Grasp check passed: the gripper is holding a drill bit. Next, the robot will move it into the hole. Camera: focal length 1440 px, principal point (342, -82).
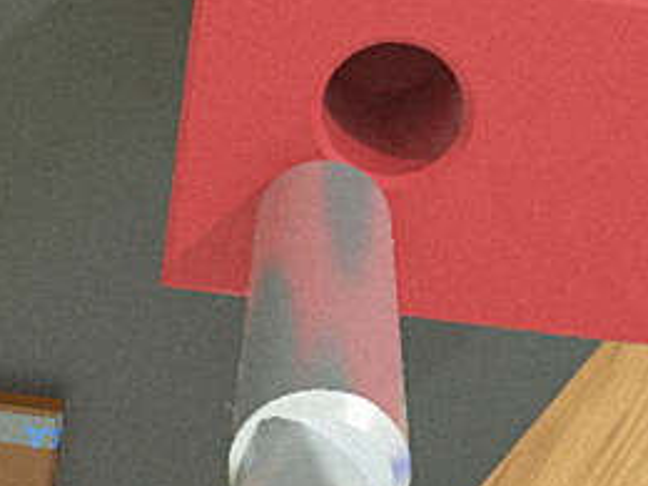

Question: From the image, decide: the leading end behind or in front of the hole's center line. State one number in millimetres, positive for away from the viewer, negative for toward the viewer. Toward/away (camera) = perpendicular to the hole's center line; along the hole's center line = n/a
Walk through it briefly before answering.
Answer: Leading end at (323, 216), hole at (393, 113)
Gap along the axis ≈ 0.2 mm
Pushed straight in, it lands at (323, 215)
Its miss has a component of 99.2 px away from the viewer
Scale that way ≈ 9.79 px/mm
Offset = 99.2 / 9.79 = 10.1 mm
Final answer: 10.1

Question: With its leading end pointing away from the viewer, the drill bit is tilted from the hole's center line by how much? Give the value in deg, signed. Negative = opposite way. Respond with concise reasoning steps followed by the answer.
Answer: If it were straight, the drill bit would be seen about 27° from end-on
It's seen about 27° from end-on
Its tail end leans 27 - 27 = 0°
Final answer: 0

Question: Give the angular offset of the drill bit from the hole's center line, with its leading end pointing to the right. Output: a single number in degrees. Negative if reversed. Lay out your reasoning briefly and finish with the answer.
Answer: Leading end at (323, 216)
30 mm back along its center line: (320, 398)
If it were straight, that would be at (321, 398)
The difference has a component of 0.4 px to the left
At about 13.35 px/mm, that's 0.4 / 13.35 = 0.0 mm
Its tail end leans asin(0.0 / 30) = 0° that way
Final answer: 0

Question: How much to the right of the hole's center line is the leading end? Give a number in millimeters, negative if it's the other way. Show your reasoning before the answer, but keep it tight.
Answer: Leading end at (323, 216), hole at (393, 113)
Gap along the axis ≈ 0.2 mm
Pushed straight in, it lands at (323, 215)
Its miss has a component of 73.7 px to the left
Scale that way ≈ 10.62 px/mm
Offset = 73.7 / 10.62 = 6.9 mm
Final answer: -6.9
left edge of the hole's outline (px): (321, 116)
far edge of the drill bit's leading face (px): (325, 263)
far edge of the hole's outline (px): (395, 179)
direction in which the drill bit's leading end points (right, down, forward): [-0.01, -0.26, 0.97]
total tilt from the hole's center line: 0°
